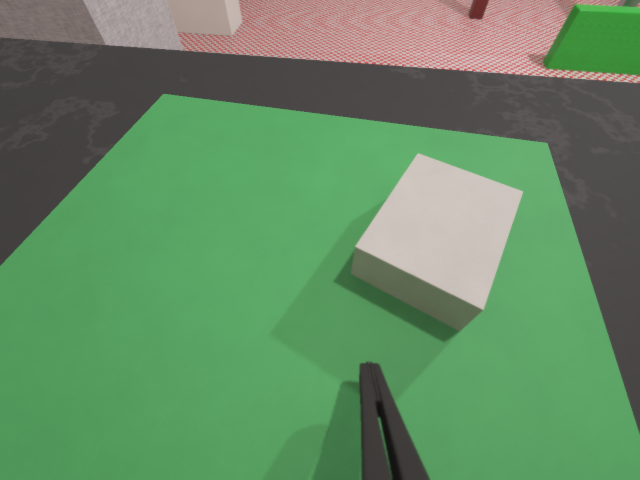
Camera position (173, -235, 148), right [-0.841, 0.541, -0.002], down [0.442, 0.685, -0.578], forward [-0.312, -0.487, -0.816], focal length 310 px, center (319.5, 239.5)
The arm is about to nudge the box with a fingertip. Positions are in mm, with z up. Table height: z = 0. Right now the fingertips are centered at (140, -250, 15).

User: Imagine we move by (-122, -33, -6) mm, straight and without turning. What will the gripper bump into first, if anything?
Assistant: The box

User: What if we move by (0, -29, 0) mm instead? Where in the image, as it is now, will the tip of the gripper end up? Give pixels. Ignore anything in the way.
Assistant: (329, 312)

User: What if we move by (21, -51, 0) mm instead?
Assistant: (265, 298)

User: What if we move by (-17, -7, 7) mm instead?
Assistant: (393, 326)

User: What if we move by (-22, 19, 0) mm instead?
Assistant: (441, 378)

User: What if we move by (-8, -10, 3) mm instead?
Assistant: (370, 335)
